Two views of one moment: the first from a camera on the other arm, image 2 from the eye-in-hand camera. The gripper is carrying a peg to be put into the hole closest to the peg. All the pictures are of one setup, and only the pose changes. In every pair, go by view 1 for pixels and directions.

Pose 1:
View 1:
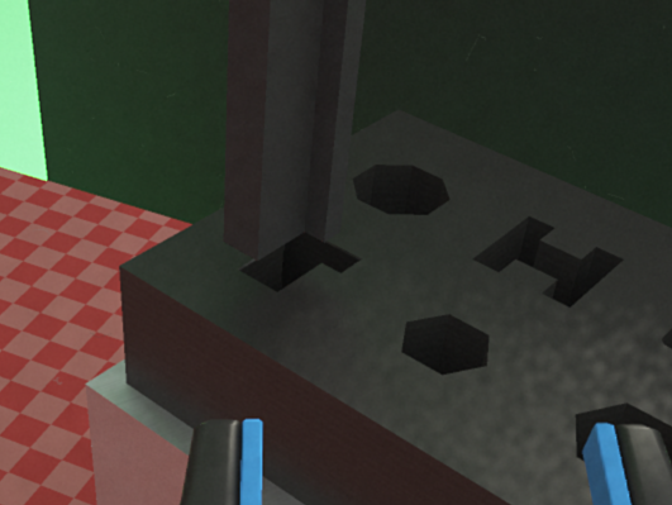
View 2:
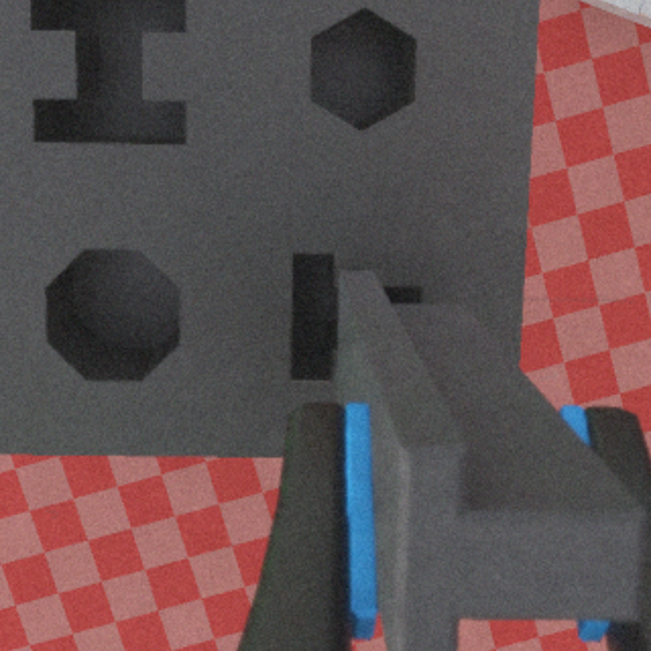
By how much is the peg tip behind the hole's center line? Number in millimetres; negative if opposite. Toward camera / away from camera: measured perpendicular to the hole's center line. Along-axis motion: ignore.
-4

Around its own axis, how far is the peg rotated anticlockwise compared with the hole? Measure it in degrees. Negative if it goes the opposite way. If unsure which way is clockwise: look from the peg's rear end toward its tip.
0.0

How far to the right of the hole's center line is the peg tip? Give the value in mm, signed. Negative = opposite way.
-3

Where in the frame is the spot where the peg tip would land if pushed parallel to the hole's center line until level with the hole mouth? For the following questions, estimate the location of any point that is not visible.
(270,270)

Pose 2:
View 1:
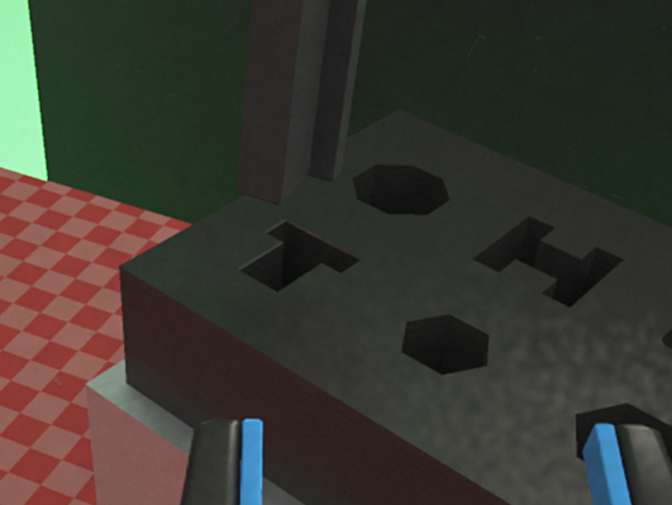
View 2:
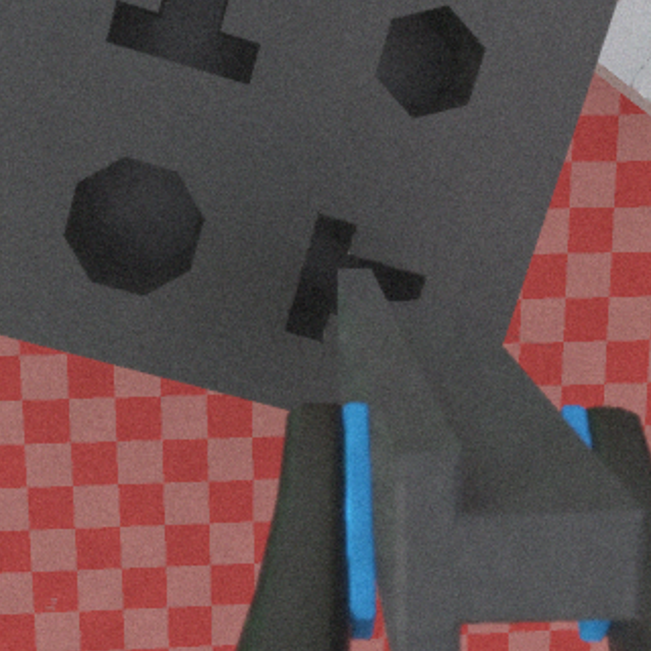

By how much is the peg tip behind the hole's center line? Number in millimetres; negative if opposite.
-2

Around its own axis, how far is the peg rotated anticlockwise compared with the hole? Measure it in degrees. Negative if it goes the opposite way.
17.8

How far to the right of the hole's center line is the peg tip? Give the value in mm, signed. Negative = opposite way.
-3

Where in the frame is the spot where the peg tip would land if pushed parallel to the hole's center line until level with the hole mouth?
(273,264)

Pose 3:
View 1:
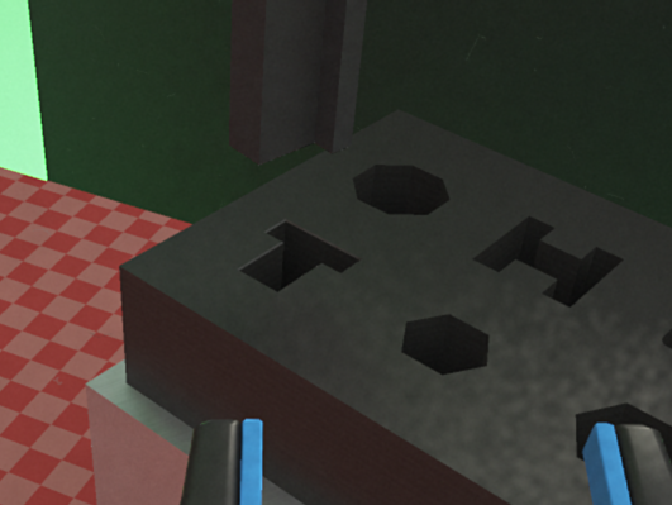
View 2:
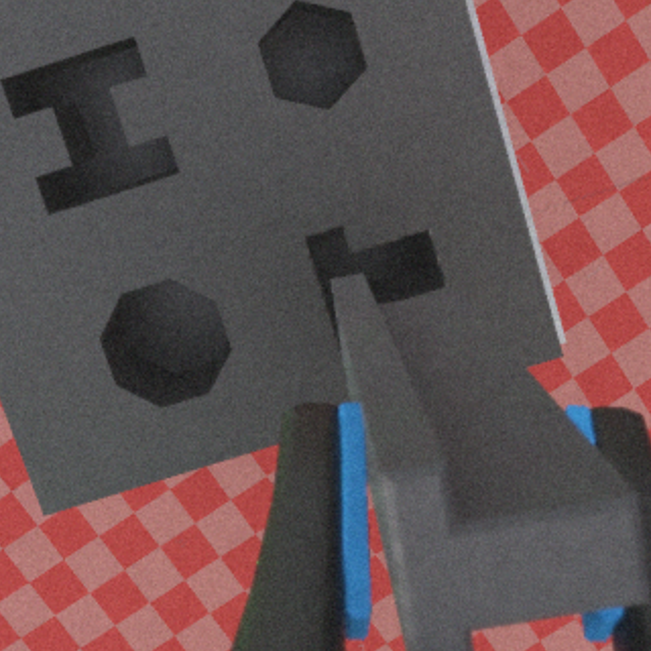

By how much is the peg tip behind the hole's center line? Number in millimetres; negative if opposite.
2

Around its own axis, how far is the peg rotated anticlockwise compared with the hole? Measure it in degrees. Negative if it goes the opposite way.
-8.0

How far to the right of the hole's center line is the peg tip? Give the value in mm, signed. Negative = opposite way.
-3

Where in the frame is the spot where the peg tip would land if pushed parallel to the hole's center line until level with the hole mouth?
(275,250)
